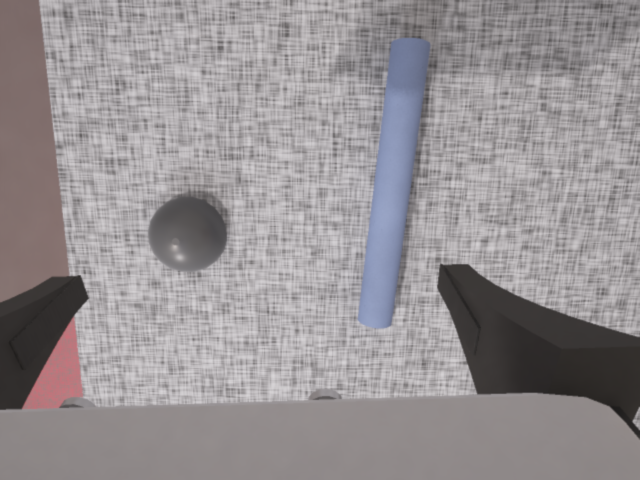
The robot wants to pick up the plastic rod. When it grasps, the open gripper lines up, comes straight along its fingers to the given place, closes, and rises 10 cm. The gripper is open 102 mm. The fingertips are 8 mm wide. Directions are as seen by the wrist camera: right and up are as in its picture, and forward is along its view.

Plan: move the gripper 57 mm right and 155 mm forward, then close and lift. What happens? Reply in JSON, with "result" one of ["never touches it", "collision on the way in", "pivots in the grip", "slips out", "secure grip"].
{"result": "secure grip"}

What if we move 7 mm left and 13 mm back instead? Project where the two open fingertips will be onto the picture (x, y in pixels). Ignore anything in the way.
(26, 292) and (426, 280)

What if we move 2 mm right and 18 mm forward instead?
(123, 280) and (426, 270)

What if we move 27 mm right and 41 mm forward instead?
(216, 274) and (474, 266)
